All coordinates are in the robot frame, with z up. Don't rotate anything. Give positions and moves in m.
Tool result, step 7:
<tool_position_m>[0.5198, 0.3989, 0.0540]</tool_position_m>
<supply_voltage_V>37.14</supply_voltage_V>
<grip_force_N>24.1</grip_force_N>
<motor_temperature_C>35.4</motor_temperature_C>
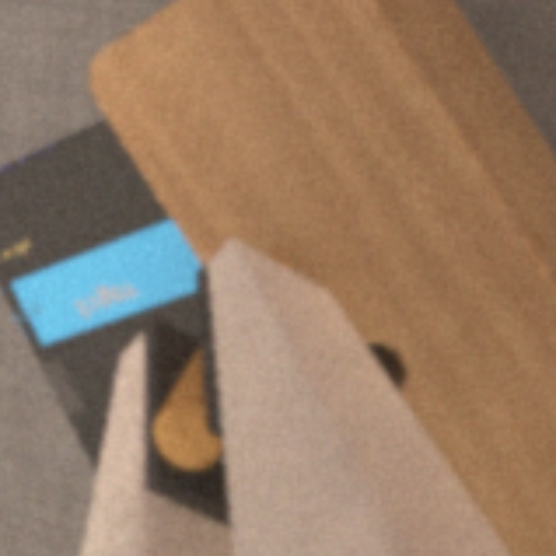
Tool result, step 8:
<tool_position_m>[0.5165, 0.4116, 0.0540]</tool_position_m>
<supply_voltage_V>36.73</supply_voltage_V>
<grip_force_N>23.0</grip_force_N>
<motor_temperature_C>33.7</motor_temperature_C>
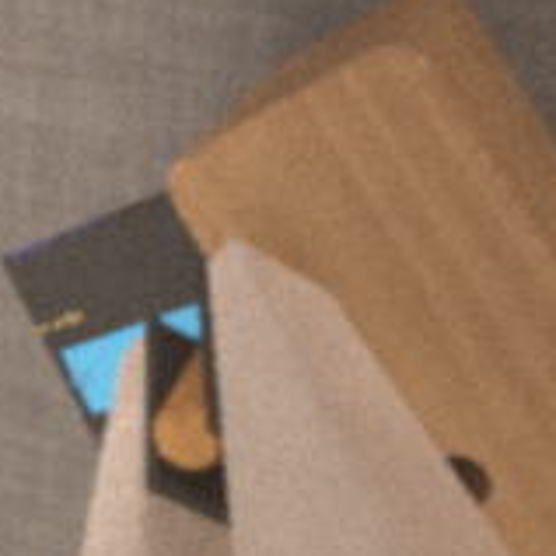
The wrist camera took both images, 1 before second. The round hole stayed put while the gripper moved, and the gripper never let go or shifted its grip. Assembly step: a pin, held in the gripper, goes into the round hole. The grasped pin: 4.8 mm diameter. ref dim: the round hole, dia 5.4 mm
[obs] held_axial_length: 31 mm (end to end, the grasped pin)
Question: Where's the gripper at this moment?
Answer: [0.5165, 0.4116, 0.0540]
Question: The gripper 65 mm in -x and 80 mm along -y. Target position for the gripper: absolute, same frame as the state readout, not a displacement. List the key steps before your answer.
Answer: Now at [0.5165, 0.4116, 0.0540]
Move by [-0.0650, -0.0800, 0.0000]
x: 0.5165 - 0.0650 = 0.4515
y: 0.4116 - 0.0800 = 0.3316
z: 0.0540 + 0.0000 = 0.0540
Answer: [0.4515, 0.3316, 0.0540]
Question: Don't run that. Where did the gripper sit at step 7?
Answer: [0.5198, 0.3989, 0.0540]
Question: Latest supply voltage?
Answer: 36.73 V
